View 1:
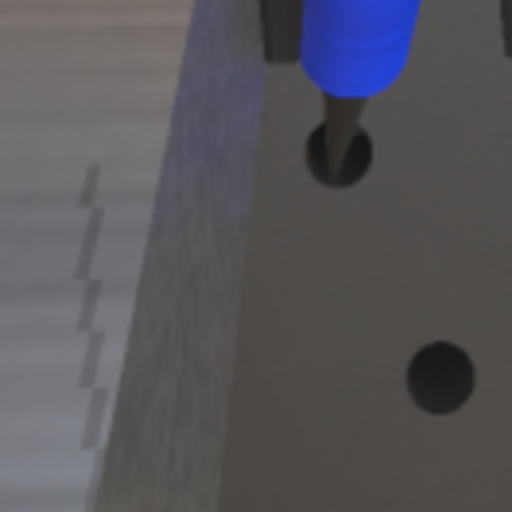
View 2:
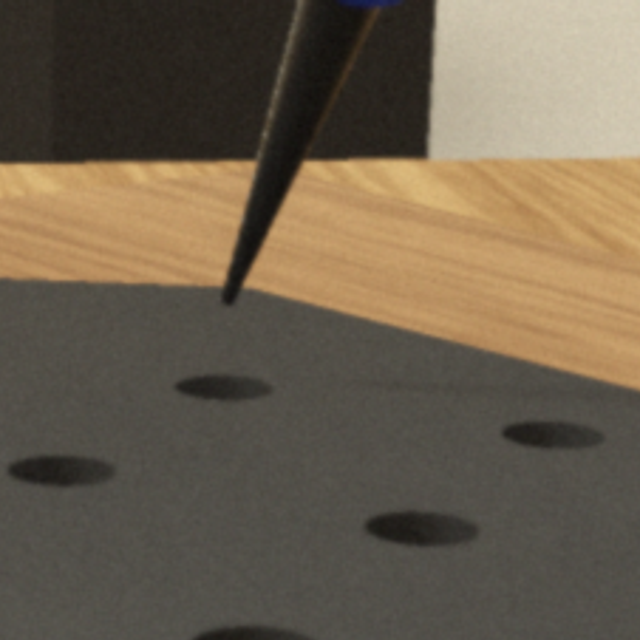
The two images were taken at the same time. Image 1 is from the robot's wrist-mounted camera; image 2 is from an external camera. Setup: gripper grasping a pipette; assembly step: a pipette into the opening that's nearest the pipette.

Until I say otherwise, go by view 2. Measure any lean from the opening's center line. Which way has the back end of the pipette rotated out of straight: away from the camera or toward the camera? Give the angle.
Toward the camera, 27°
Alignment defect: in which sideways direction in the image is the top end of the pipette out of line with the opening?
Right
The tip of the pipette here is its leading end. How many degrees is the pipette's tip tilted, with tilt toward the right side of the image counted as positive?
-15°
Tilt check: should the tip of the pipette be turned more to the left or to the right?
right
